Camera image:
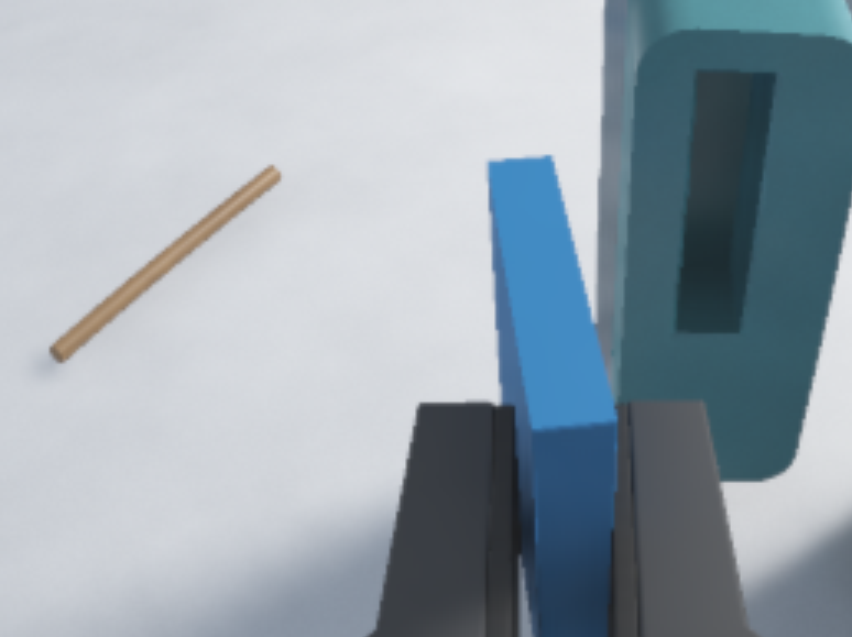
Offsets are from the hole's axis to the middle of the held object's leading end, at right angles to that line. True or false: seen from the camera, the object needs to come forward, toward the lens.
False
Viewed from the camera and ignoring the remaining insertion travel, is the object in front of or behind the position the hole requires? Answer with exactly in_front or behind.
in_front
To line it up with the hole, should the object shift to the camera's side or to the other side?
the other side
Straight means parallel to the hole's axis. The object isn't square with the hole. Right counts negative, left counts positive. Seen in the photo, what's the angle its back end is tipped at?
-8°
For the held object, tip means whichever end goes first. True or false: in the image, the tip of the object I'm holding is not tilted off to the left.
False
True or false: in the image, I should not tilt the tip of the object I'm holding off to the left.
True
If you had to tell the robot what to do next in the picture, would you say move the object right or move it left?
I'd say move it right.
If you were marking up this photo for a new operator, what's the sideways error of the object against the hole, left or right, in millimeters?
Left, 24.3 mm
